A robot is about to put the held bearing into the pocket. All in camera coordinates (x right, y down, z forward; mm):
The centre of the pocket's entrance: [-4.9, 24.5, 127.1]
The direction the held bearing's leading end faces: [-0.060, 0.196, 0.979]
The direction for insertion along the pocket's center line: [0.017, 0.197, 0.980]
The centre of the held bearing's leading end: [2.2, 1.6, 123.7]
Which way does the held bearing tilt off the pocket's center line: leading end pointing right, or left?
Left
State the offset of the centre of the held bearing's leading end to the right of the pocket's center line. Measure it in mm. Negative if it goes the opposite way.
7
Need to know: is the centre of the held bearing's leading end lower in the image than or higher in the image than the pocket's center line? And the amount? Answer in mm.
22 mm higher
